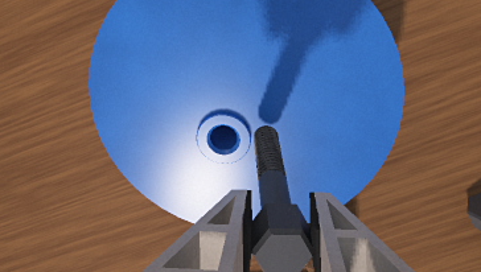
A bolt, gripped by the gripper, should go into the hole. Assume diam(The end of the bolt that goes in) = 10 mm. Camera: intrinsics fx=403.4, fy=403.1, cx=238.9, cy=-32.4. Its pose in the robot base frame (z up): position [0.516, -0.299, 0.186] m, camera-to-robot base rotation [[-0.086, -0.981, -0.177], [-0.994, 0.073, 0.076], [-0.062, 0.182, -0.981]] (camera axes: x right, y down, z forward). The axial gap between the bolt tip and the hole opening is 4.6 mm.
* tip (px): (265, 135)
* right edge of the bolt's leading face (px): (277, 136)
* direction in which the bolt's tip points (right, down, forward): [-0.03, -0.21, 0.98]
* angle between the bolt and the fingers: 15°
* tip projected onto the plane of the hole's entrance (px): (265, 129)
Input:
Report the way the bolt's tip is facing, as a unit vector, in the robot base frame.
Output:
[0.04, 0.09, -1.00]
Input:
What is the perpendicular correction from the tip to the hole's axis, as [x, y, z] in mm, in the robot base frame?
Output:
[-3.9, 17.8, 0.0]
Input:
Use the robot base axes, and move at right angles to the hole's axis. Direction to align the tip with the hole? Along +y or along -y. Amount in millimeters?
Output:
+y, 17.8 mm
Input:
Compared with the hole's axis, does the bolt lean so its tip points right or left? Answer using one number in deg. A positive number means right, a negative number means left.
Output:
-5
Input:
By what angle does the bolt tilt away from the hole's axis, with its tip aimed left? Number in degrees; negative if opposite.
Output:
+5
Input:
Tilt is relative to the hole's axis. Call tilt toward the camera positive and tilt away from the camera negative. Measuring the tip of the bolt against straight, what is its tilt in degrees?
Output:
+2°
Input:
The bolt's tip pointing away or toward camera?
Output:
toward
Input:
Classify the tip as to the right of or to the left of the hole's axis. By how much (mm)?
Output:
right, 16.9 mm
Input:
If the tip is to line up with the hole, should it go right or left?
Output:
left
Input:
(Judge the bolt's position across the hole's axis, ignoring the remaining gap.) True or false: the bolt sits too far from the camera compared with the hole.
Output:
False
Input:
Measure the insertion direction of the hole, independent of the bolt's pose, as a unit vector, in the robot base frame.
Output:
[0.00, 0.00, -1.00]
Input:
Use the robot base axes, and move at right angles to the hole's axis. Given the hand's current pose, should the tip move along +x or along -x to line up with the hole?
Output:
-x
